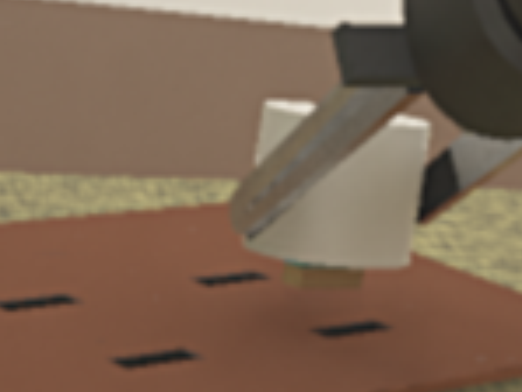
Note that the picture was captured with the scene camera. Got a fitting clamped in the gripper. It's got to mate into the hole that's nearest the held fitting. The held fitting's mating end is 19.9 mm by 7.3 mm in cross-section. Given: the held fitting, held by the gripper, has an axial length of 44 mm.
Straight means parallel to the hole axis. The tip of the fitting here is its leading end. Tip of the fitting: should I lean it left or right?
Right.
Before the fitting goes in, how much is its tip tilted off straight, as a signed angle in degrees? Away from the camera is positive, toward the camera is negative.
-7°
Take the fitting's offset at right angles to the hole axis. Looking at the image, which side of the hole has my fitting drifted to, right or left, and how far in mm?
Left, 8.6 mm
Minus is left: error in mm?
-8.6 mm
